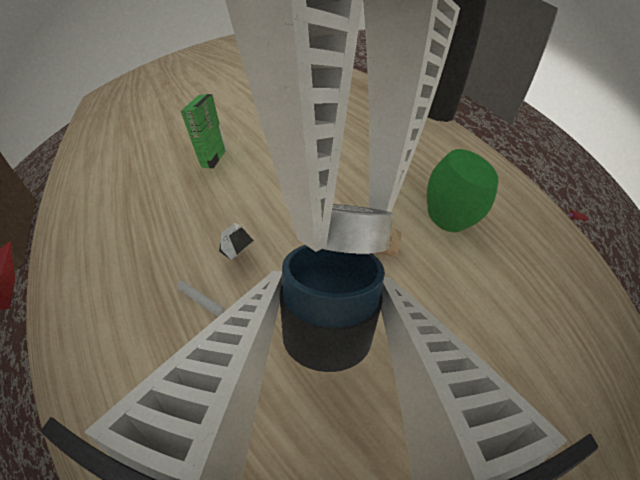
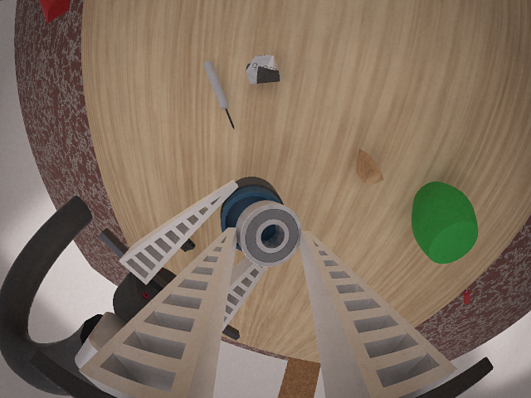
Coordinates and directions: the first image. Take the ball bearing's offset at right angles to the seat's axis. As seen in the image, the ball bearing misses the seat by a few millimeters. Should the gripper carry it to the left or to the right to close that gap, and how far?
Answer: To the left, 3.5 mm

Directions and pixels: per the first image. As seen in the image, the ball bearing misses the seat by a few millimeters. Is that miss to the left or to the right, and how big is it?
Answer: To the right, 3.5 mm

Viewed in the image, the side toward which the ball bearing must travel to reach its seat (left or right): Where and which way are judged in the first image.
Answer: Left

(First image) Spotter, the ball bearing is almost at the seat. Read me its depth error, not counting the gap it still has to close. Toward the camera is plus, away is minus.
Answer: -4.3 mm

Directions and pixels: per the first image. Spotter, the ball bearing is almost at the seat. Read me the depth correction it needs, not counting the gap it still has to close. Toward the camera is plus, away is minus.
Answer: +4.3 mm

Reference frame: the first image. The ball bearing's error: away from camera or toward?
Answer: Away from the camera.

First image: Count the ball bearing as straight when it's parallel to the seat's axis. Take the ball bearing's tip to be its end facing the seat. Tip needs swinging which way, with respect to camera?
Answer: Away from the camera.
